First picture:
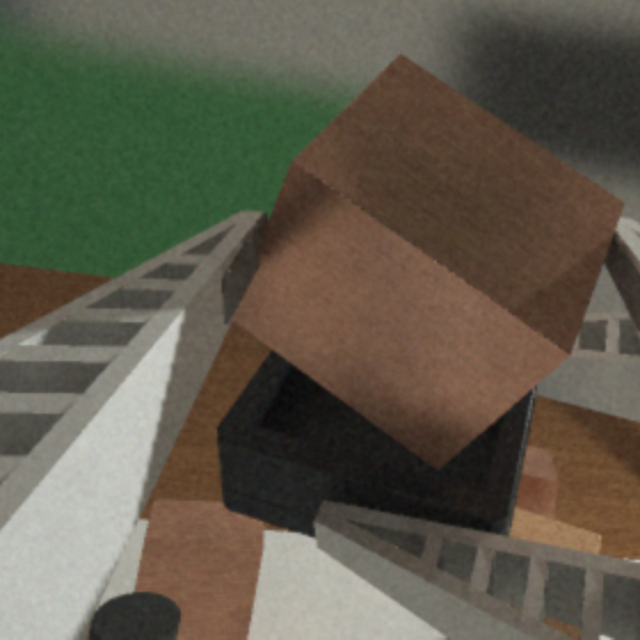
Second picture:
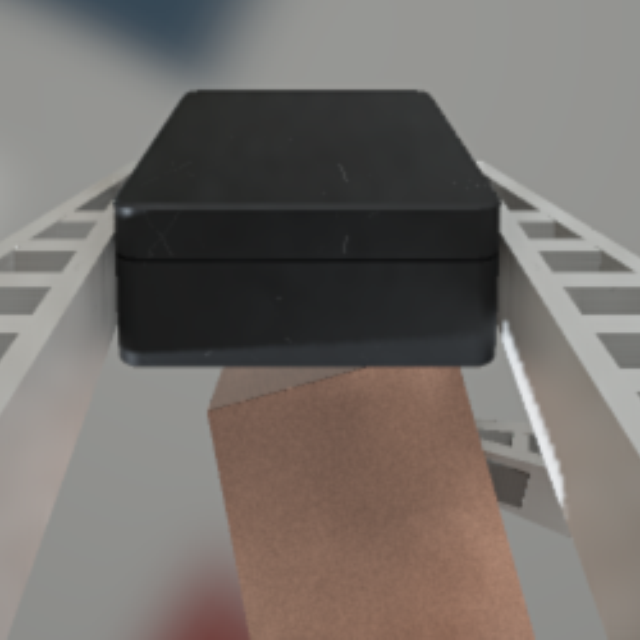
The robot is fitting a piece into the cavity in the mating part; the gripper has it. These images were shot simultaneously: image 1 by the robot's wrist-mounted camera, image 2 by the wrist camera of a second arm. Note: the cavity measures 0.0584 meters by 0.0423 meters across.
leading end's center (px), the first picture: (376, 324)
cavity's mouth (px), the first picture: (390, 389)
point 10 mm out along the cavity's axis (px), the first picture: (392, 358)
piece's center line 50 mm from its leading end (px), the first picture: (456, 209)
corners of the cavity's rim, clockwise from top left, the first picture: (320, 311), (517, 359), (485, 492), (246, 423)
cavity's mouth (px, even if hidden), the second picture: (307, 259)
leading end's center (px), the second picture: (319, 357)
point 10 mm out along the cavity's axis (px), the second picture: (307, 310)
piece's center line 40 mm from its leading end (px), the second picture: (373, 592)
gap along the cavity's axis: 21.5 mm
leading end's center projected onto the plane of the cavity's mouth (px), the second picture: (319, 251)
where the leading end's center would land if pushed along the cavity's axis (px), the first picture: (374, 392)

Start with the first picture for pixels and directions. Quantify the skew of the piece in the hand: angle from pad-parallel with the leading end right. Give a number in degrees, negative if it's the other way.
-21

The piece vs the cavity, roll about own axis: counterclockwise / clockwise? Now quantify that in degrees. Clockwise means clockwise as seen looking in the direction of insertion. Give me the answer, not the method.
clockwise, 7°

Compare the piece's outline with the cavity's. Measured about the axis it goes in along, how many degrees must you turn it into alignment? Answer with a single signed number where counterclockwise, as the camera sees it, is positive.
+7 degrees

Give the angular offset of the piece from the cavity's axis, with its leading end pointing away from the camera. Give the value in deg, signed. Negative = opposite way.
22

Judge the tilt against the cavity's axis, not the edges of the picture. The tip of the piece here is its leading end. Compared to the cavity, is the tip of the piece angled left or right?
Left.

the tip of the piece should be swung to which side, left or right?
right

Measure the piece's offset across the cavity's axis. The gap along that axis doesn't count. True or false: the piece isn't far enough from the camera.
True

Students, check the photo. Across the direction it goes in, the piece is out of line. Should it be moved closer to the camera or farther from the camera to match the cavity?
Farther

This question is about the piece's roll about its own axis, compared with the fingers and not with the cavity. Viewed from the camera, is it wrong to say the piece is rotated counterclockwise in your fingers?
Yes

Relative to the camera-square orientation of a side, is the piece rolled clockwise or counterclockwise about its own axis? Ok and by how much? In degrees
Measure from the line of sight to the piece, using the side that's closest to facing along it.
counterclockwise, 1°

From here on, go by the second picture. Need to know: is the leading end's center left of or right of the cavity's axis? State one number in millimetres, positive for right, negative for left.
2.3

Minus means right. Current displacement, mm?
-2.3 mm
